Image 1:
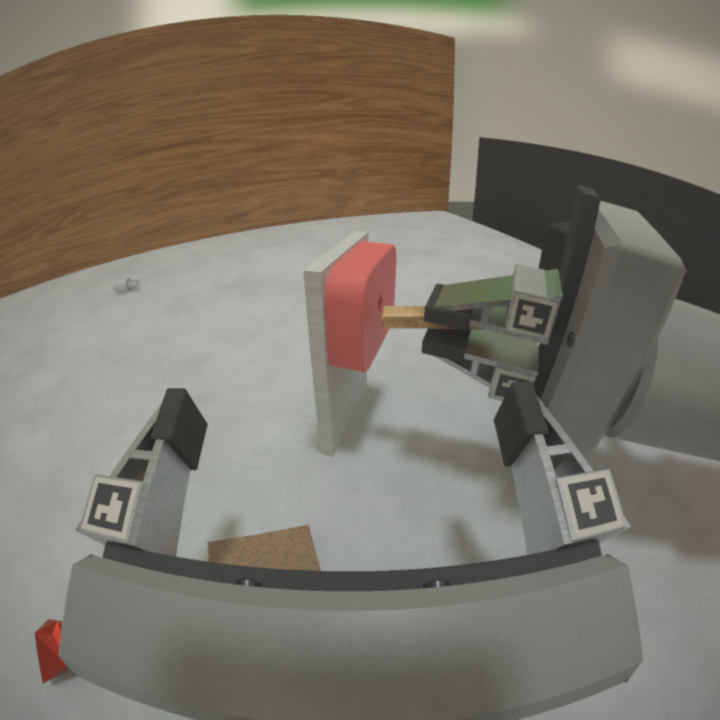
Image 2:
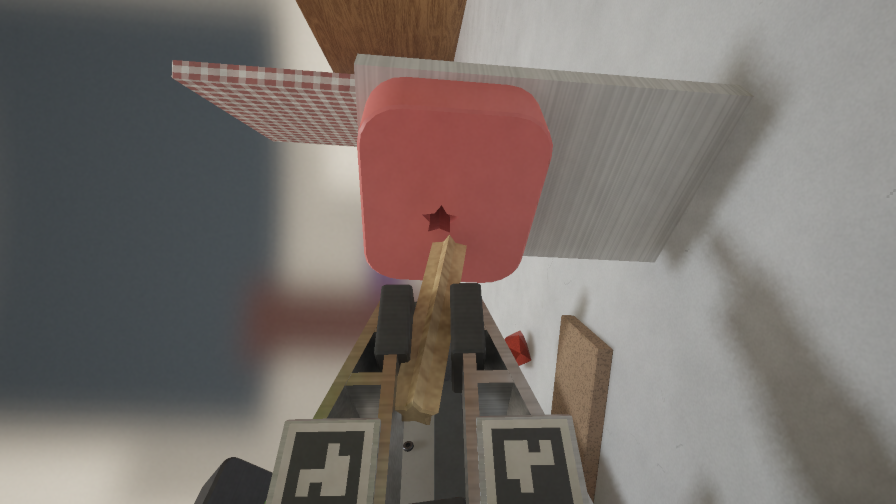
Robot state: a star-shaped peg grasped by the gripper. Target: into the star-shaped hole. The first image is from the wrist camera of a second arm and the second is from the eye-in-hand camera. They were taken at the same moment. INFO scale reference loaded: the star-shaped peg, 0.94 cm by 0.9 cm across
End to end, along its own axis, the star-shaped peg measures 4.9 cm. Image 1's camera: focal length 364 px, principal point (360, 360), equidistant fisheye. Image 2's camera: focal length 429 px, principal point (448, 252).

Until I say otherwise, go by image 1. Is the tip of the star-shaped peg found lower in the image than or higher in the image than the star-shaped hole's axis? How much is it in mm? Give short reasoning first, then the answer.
Leading end at (383, 317), star-shaped hole at (380, 303)
Gap along the axis ≈ 3.4 mm
Pushed straight in, it lands at (376, 316)
Its miss has a component of 13.1 px toward the bottom of the picture
Scale that way ≈ 2.28 px/mm
Offset = 13.1 / 2.28 = 5.7 mm
=> lower, 5.7 mm

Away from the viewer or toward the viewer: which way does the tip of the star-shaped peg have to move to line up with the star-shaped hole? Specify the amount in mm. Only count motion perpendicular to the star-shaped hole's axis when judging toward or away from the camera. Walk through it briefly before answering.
Image 1: leading end at (383, 317), star-shaped hole at (380, 303)
Image 2: leading end at (449, 247), star-shaped hole at (440, 220)
Let g be the gap along the axis, d the offset away from image 1's camera, and s the offset downward in image 1
s ≈ 5.8 mm
In image 1 it looks 2.3 mm out along the axis: 0.97 g + 0.22 d = 2.3
In image 2 it looks 7.3 mm out along the axis: 0.64 g - 0.65 d + 0.41 s = 7.3
Solving: g = 3.3 mm, d = -4.3 mm
=> away, 4.3 mm

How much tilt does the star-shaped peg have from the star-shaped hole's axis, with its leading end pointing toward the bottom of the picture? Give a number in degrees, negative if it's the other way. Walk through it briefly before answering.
Leading end at (383, 317)
10 mm back along its center line: (406, 317)
If it were straight, that would be at (406, 320)
The difference has a component of 3.5 px toward the top of the picture
At about 2.35 px/mm, that's 3.5 / 2.35 = 1.5 mm
Its tail end leans asin(1.5 / 10) = 9° that way, so its leading end points toward the bottom of the picture
=> +9

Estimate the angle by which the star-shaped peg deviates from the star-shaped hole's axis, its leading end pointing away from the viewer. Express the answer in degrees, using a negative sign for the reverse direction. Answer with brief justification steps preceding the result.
If it were straight, the star-shaped peg would be seen about 78° from end-on
It's seen about 74° from end-on
Its tail end leans 78 - 74 = 4° toward the viewer, so its leading end points away from the viewer
=> +4

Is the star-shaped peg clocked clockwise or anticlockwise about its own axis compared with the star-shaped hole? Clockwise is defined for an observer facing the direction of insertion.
anticlockwise
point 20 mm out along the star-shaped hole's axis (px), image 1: (424, 310)
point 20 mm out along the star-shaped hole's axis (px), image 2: (440, 274)
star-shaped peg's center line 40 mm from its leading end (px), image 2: (422, 374)
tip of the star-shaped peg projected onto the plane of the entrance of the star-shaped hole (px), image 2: (449, 238)

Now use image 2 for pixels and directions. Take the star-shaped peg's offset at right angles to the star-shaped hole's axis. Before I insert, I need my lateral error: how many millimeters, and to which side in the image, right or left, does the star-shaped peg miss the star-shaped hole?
2.5 mm, right
